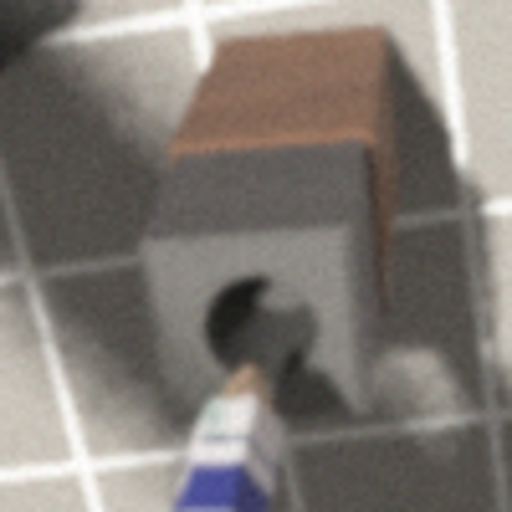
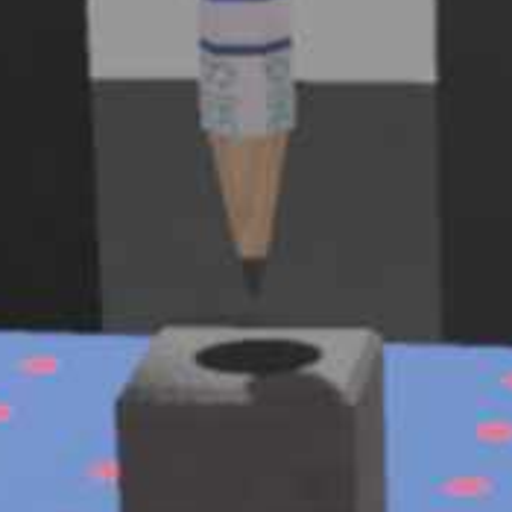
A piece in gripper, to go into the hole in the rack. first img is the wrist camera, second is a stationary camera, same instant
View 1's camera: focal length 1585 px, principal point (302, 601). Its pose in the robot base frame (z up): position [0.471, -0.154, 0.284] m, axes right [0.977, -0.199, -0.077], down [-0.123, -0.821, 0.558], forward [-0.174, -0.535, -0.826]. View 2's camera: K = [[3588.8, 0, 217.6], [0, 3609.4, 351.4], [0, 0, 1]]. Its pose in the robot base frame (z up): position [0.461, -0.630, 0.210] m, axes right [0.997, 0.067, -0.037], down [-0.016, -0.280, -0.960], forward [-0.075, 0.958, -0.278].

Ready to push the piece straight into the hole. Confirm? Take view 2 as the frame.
Yes. It's lined up and straight, so push it straight in.
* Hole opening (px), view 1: (260, 329)
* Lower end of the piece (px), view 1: (254, 361)
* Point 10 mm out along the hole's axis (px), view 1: (253, 363)
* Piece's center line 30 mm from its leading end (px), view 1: (227, 478)
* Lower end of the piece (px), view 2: (253, 295)
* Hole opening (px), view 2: (258, 356)
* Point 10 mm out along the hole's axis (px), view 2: (255, 271)
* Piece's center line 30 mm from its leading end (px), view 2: (244, 35)
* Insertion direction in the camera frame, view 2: [0.04, 0.96, 0.28]
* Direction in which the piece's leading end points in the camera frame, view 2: [0.04, 0.96, 0.28]
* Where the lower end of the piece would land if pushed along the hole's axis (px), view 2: (255, 358)
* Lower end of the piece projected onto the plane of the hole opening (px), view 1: (260, 336)

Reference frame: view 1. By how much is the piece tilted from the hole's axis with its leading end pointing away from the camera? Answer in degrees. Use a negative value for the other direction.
0.0
